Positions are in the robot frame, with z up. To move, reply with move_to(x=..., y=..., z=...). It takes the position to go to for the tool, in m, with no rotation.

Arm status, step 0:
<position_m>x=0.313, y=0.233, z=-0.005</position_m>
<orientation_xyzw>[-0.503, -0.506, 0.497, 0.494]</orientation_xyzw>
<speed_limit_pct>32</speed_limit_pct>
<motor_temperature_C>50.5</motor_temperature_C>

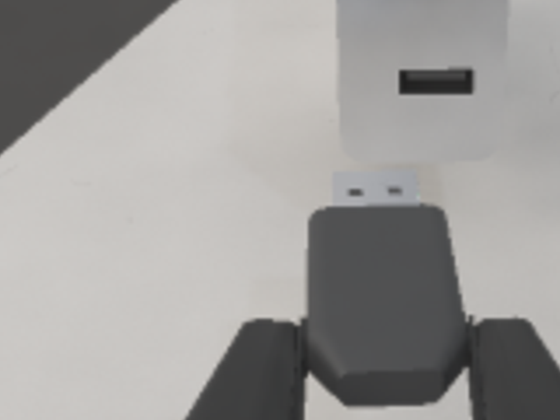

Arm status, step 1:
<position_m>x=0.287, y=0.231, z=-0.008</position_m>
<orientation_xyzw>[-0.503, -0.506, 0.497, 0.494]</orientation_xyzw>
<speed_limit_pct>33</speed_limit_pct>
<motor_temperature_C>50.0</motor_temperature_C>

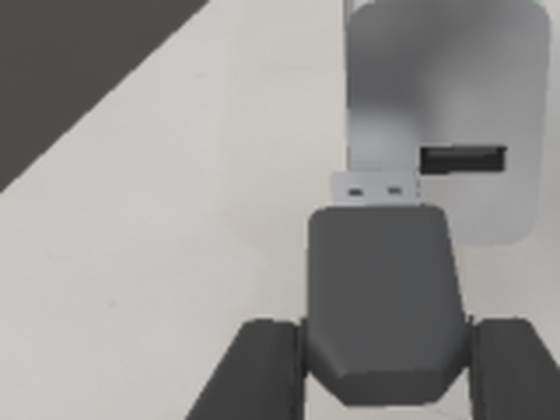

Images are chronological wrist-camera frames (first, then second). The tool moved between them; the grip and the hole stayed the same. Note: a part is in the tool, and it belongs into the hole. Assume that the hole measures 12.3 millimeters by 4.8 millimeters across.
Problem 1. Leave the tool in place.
move_to(x=0.287, y=0.231, z=-0.008)
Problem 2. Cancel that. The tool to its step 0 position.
move_to(x=0.313, y=0.233, z=-0.005)
